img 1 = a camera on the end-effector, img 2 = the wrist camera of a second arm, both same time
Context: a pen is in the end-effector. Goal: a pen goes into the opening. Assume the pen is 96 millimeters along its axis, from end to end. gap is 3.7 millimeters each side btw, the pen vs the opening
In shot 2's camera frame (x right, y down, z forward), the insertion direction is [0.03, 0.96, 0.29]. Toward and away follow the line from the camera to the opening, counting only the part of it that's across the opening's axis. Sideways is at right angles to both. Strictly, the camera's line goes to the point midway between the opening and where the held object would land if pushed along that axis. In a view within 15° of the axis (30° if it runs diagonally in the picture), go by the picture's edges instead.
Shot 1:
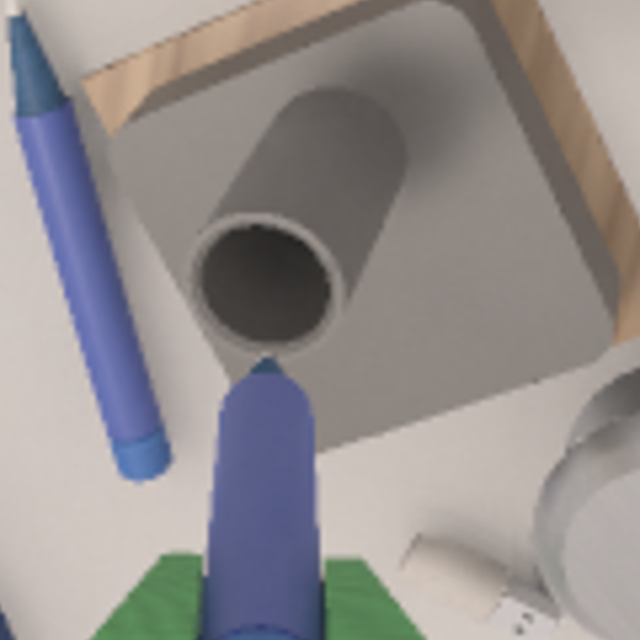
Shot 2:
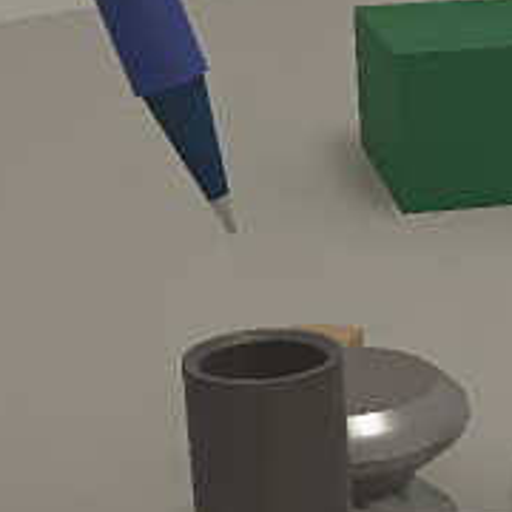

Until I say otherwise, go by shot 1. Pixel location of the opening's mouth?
(262, 289)

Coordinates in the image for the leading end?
(267, 355)

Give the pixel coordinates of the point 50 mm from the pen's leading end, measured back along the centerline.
(264, 510)

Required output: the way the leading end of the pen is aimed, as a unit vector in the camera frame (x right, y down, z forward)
[-0.03, -0.21, 0.98]

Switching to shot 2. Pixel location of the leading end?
(233, 233)

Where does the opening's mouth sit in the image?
(262, 354)

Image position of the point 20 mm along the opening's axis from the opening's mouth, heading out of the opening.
(252, 218)

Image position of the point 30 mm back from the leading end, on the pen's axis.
(151, 32)

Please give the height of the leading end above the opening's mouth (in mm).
16.8 mm

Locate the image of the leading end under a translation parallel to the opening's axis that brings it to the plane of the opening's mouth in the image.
(242, 346)

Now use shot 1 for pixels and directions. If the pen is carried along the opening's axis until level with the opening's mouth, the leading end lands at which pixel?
(298, 294)

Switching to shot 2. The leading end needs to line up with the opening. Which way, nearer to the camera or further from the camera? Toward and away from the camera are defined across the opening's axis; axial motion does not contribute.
nearer

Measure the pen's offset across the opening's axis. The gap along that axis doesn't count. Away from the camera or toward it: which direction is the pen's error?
Away from the camera.

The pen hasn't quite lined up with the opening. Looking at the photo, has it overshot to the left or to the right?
It has overshot to the left.

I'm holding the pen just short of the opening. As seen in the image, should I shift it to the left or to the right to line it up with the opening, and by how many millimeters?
To the right, 2.7 mm

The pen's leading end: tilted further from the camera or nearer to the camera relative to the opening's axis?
nearer

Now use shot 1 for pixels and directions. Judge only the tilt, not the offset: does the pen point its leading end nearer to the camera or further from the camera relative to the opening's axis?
further

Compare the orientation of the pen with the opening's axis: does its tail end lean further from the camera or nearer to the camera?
nearer
